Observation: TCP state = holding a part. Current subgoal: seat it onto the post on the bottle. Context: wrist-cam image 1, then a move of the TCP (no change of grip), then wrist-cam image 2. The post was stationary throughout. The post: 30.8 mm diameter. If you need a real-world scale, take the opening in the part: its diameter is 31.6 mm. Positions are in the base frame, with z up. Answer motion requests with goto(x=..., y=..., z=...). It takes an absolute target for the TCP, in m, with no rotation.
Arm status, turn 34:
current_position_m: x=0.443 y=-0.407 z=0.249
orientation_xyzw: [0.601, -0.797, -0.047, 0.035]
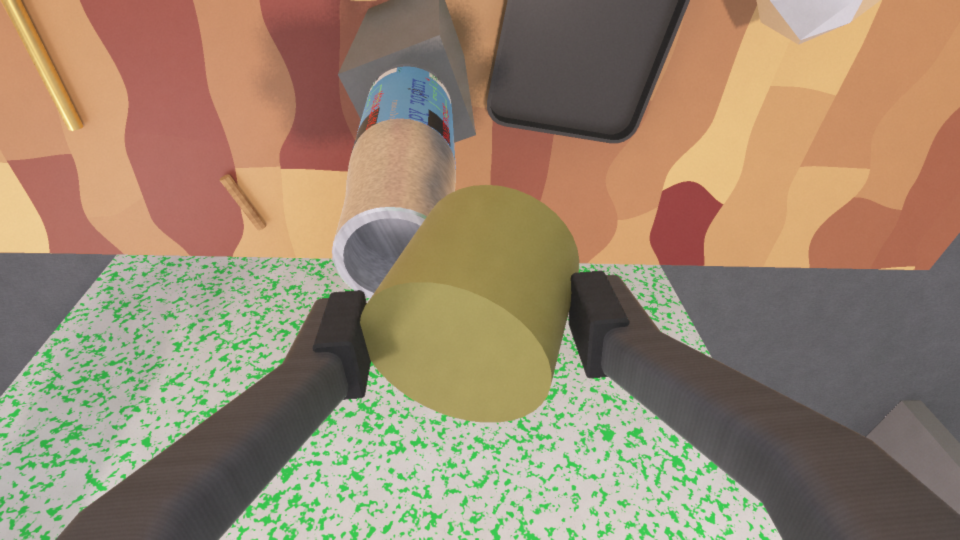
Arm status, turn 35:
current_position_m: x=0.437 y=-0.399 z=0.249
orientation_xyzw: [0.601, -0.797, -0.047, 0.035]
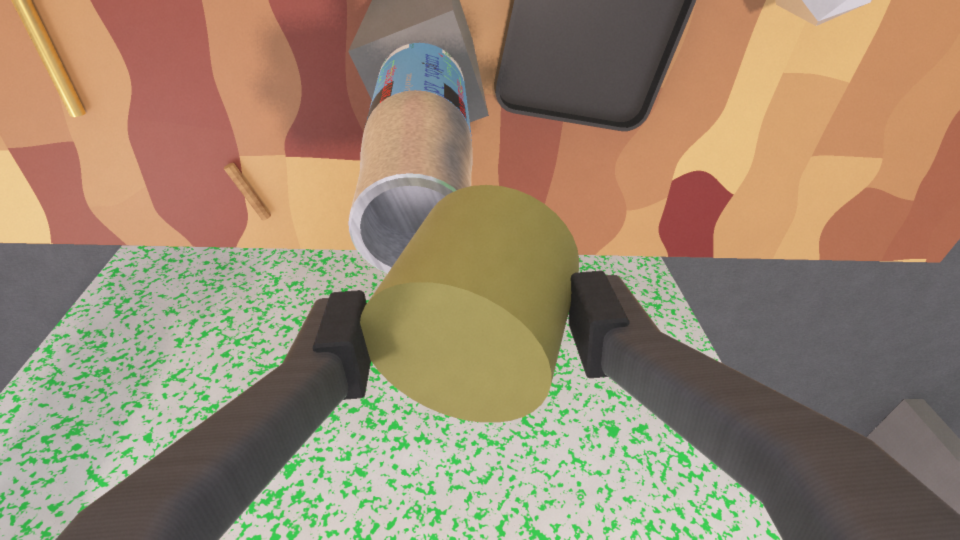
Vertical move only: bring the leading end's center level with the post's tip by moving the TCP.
goto(x=0.437, y=-0.399, z=0.236)
